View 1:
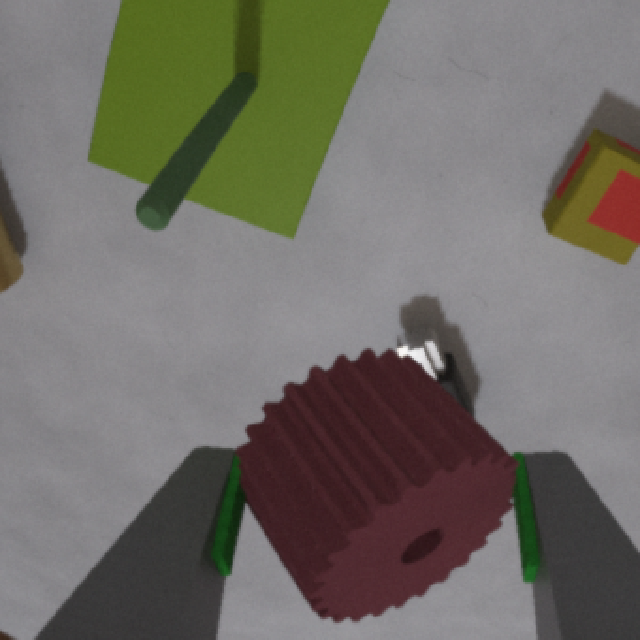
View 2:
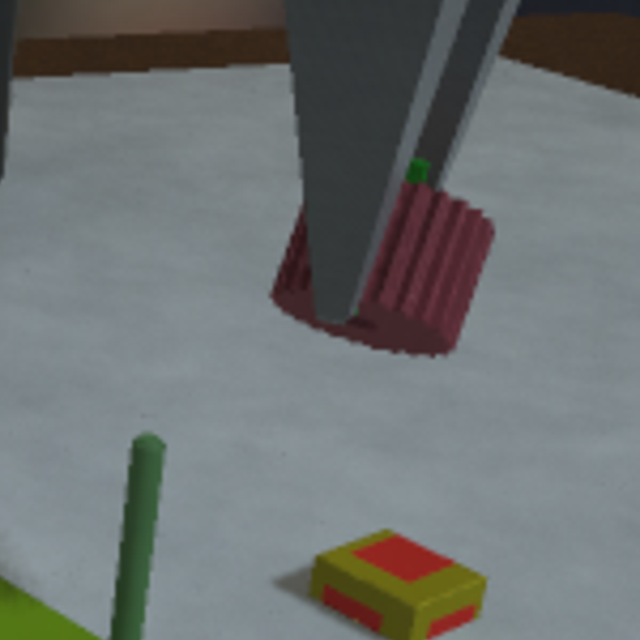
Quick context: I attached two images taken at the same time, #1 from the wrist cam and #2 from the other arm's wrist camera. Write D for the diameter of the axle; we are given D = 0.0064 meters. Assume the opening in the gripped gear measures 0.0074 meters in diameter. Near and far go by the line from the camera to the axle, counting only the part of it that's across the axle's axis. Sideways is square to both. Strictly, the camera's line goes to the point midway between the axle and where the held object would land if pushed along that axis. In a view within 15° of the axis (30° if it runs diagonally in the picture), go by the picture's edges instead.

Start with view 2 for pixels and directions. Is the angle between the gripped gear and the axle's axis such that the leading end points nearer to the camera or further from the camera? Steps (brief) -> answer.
If it were straight, the gripped gear would be seen about 71° from end-on
It's seen about 104° from end-on
Its rear end leans 104 - 71 = 33° further from the camera, so its leading end points nearer to the camera
Final answer: nearer
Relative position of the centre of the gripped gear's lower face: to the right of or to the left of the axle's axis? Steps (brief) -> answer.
Leading end at (360, 323), axle at (149, 437)
Gap along the axis ≈ 19.3 mm
Pushed straight on, it lands at (344, 416)
Its miss has a component of 189.6 px to the right
Scale that way ≈ 5.37 px/mm
Offset = 189.6 / 5.37 = 35.3 mm
Final answer: right
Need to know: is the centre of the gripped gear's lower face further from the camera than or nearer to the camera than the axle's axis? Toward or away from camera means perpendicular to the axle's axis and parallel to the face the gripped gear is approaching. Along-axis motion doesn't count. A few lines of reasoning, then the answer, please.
View 2: leading end at (360, 323), axle at (149, 437)
View 1: leading end at (337, 437), axle at (149, 217)
Let g be the gap along the axis, d the offset away from view 2's camera, and s the offset to the right in view 2
s ≈ 35.3 mm
In view 2 it looks 26.0 mm out along the axis: 0.92 g + 0.4 d - 0.02 s = 26.0
In view 1 it looks 12.9 mm out along the axis: 0.62 g - 0.65 d + 0.45 s = 12.9
Solving: g = 19.1 mm, d = 22.8 mm
Final answer: further
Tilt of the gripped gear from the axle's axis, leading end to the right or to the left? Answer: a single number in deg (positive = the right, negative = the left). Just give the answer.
-11
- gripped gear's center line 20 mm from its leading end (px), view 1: (409, 529)
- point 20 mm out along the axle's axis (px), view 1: (102, 290)
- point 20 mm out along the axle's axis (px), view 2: (161, 337)
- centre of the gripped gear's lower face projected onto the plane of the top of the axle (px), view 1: (347, 355)
